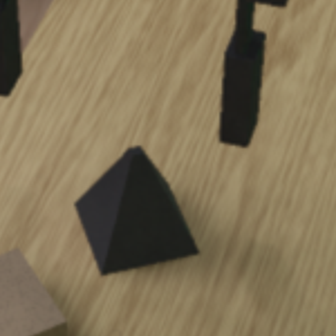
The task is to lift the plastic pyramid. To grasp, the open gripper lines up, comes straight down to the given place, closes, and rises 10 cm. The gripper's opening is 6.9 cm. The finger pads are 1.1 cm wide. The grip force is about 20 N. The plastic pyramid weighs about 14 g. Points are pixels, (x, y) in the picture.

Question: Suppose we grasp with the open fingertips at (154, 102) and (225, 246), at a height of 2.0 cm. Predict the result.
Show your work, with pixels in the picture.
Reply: Way in: clear.
Between the pads: nothing. They close 0.4 cm to the side of it.
Answer: The fingers miss it, and close on air.
